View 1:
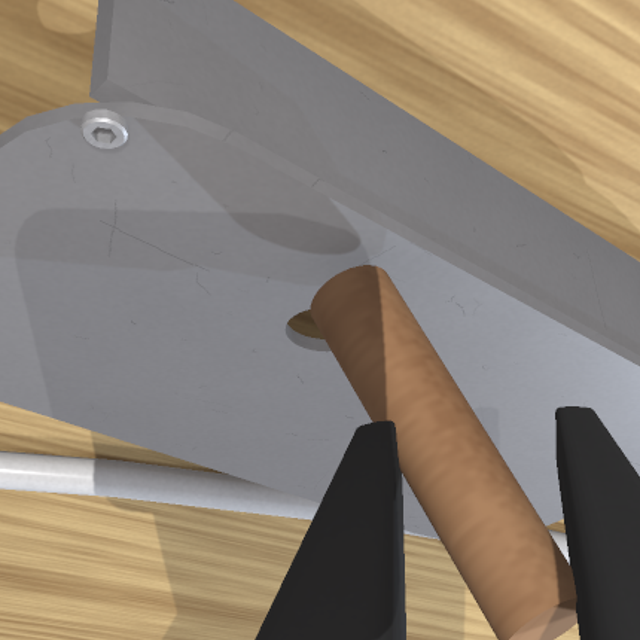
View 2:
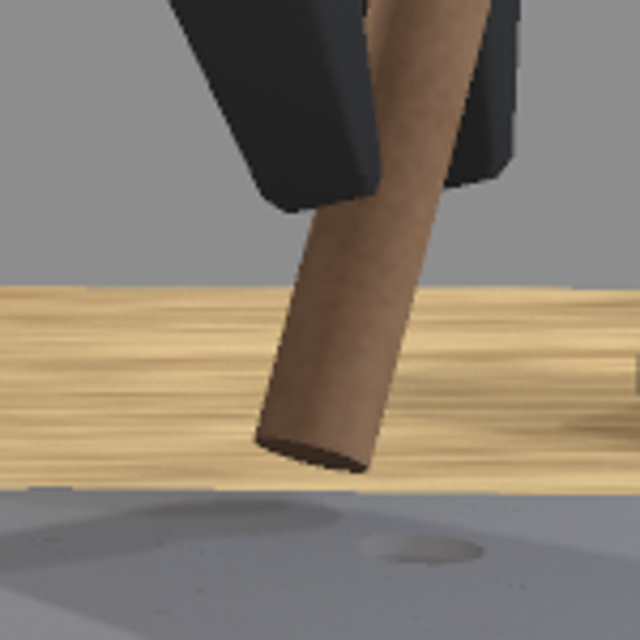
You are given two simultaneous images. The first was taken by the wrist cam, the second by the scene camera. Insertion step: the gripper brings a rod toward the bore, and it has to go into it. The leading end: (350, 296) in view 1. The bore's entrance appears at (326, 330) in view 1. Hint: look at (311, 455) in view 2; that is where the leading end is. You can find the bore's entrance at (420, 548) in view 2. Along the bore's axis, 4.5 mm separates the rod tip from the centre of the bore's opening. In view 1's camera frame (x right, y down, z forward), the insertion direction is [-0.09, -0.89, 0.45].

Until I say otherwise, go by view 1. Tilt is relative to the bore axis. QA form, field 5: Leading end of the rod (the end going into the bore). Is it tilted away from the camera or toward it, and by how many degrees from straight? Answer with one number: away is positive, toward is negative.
4.9°

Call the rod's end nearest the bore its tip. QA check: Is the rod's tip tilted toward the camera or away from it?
The tip is tilted 4.9° away from the camera.

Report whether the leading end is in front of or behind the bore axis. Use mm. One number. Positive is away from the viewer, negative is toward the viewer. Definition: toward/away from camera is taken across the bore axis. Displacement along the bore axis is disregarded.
-13.8

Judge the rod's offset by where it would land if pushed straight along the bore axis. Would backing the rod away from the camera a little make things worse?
No

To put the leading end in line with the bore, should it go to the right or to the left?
Left

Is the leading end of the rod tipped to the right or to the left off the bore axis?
Left

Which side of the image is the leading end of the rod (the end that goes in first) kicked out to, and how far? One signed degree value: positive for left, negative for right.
23.9°
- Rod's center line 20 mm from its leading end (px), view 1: (435, 437)
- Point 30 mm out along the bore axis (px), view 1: (331, 564)
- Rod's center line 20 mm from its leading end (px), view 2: (374, 215)
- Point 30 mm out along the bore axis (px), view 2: (440, 150)
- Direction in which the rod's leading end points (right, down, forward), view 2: [-0.25, 0.96, -0.14]
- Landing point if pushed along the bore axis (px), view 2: (308, 510)
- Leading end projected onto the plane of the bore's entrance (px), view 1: (349, 262)

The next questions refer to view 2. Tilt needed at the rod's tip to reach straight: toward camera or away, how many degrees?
Away, 21.5°
